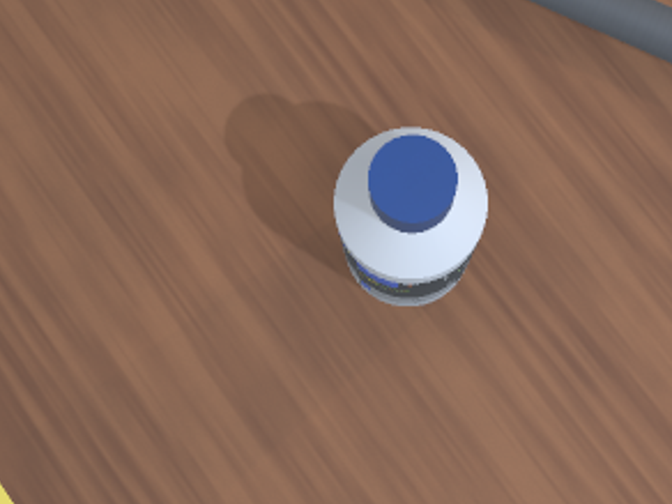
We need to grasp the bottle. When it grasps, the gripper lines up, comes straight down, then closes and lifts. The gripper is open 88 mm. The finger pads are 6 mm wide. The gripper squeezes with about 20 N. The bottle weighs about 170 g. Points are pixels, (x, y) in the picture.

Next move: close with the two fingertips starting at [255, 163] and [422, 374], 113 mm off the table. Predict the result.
The fingers miss it, and close on air.
